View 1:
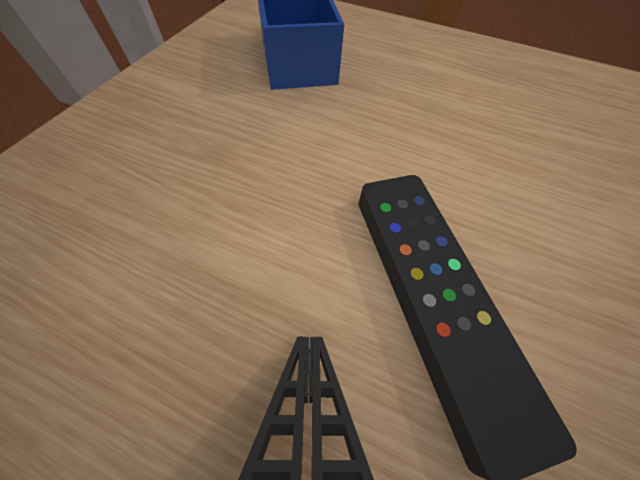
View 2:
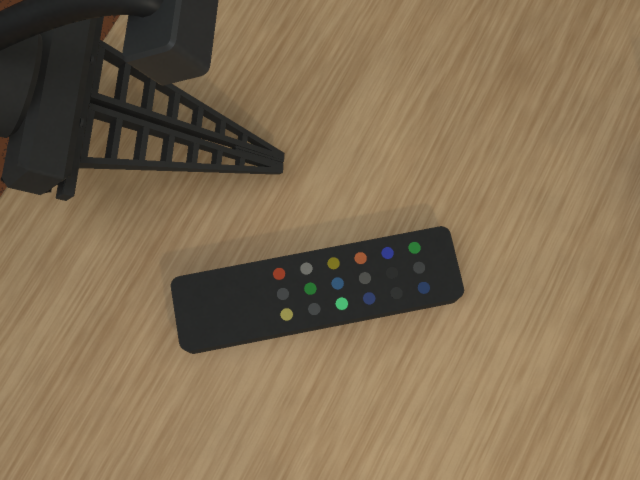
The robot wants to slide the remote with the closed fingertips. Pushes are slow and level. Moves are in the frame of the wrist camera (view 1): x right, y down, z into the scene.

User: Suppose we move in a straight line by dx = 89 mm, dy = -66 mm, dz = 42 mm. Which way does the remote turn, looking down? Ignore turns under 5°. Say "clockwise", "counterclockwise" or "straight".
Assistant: clockwise

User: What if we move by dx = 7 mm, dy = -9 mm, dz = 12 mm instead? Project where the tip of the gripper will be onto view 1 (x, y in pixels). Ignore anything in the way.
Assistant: (323, 316)

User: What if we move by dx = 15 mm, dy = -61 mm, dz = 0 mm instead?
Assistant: (339, 221)
